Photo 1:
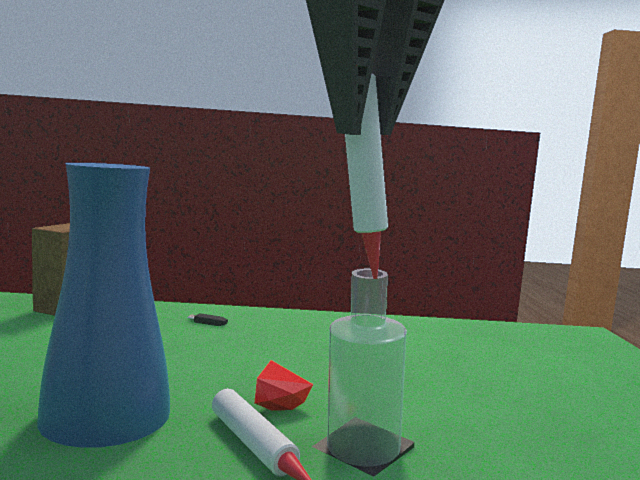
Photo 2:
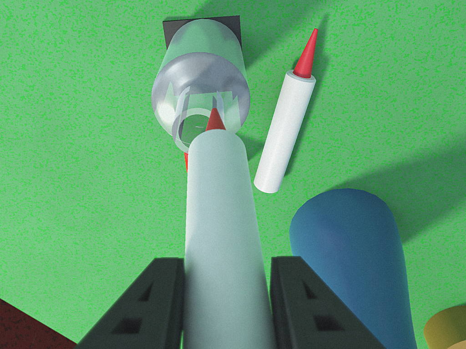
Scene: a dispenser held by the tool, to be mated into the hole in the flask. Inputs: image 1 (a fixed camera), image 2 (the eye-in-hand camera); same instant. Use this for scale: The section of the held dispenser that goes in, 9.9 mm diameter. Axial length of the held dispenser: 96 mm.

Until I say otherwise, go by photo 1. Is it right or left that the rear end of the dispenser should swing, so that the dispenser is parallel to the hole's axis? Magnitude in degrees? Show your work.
Tip at (375, 278)
50 mm back along its center line: (366, 175)
If it were straight, that would be at (379, 175)
The difference has a component of 13.1 px left
At about 2.14 px/mm, that's 13.1 / 2.14 = 6.1 mm
Its rear end leans asin(6.1 / 50) = 7° that way, so its tip points right
=> 7° right
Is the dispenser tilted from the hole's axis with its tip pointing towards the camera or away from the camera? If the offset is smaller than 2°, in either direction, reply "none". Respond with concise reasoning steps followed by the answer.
If it were straight, the dispenser would be seen about 74° from end-on
It's seen about 77° from end-on
Its rear end leans 77 - 74 = 3° away from the camera, so its tip points towards the camera
=> towards
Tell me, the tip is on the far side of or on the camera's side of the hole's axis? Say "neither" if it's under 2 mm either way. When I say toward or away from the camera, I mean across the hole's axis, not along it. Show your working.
Photo 1: tip at (375, 278), hole at (369, 273)
Photo 2: tip at (214, 110), hole at (198, 132)
Let g be the gap along the axis, d the offset away from photo 1's camera, and s the offset to the right in photo 1
s ≈ 2.9 mm
In photo 1 it looks -2.4 mm out along the axis: 0.96 g + 0.28 d = -2.4
In photo 2 it looks 4.6 mm across the axis (right is positive): -0.7 d - 0.71 s = 4.6
Solving: g = 0.3 mm, d = -9.5 mm
=> camera's side
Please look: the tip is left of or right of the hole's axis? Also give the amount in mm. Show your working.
Tip at (375, 278), hole at (369, 273)
Gap along the axis ≈ 0.3 mm
Pushed straight in, it lands at (375, 279)
Its miss has a component of 5.9 px right
Scale that way ≈ 2.03 px/mm
Offset = 5.9 / 2.03 = 2.9 mm
=> 2.9 mm right
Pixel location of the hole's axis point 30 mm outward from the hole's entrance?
(371, 214)
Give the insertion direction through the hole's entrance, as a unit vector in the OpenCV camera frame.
[-0.01, 0.98, 0.22]
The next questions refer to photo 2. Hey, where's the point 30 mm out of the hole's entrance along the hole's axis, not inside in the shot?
(193, 178)
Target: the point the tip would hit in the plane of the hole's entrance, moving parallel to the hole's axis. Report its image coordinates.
(214, 110)
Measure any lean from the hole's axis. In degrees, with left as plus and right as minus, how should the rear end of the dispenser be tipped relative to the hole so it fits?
+3°
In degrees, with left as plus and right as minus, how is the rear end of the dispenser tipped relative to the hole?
-3°
